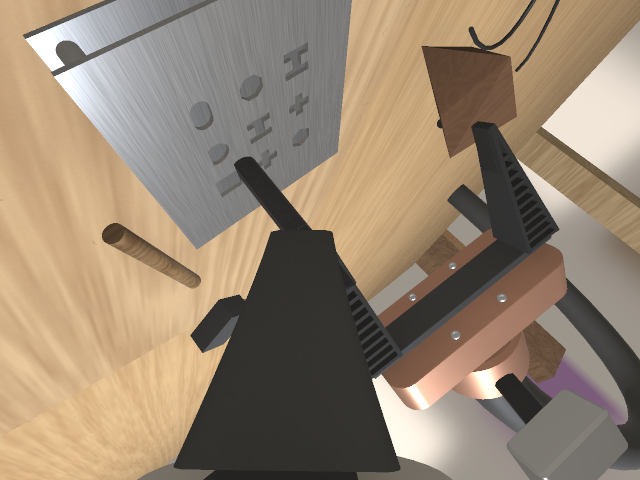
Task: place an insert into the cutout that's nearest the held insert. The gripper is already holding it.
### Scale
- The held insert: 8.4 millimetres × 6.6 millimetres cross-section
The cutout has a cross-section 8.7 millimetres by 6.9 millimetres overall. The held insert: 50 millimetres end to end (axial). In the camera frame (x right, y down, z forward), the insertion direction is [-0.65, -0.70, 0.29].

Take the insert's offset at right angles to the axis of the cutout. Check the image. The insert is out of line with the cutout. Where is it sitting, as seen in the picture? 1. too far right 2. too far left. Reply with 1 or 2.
1
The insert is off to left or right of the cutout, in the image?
Right
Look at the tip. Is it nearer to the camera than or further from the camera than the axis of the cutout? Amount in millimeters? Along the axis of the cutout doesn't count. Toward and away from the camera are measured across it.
nearer, 5.0 mm
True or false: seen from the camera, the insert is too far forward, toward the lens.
True
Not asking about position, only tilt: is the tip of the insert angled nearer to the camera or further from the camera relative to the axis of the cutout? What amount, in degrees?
further, 1°
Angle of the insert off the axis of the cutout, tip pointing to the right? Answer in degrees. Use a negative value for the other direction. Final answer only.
3
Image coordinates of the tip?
(242, 166)
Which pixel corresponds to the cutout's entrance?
(217, 154)
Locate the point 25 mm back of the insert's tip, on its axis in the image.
(289, 225)
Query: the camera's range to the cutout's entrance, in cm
12.3 cm
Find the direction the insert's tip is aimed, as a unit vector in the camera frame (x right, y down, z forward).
[-0.60, -0.74, 0.31]
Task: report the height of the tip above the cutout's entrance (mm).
13.1 mm
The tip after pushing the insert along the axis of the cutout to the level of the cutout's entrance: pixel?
(218, 140)
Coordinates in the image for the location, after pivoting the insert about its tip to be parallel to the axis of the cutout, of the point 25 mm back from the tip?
(293, 222)
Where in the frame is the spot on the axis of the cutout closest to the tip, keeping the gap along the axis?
(240, 180)
